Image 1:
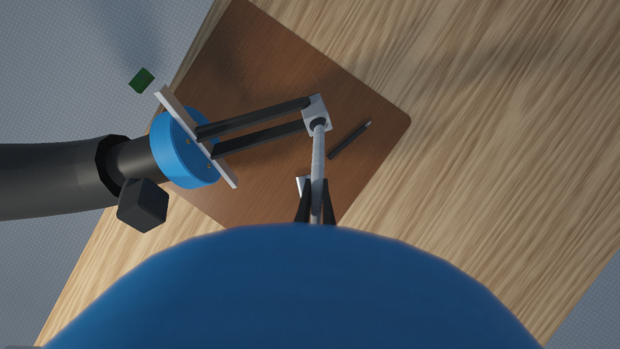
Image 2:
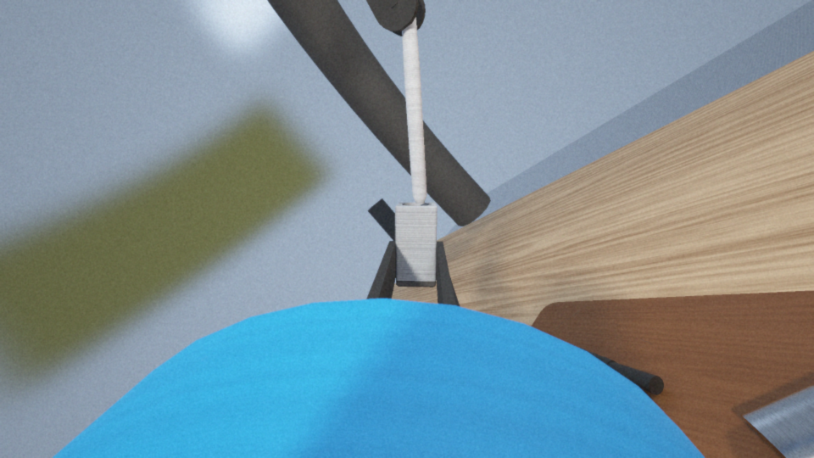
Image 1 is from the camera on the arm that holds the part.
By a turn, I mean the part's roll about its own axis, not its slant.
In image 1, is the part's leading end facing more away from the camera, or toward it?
Away
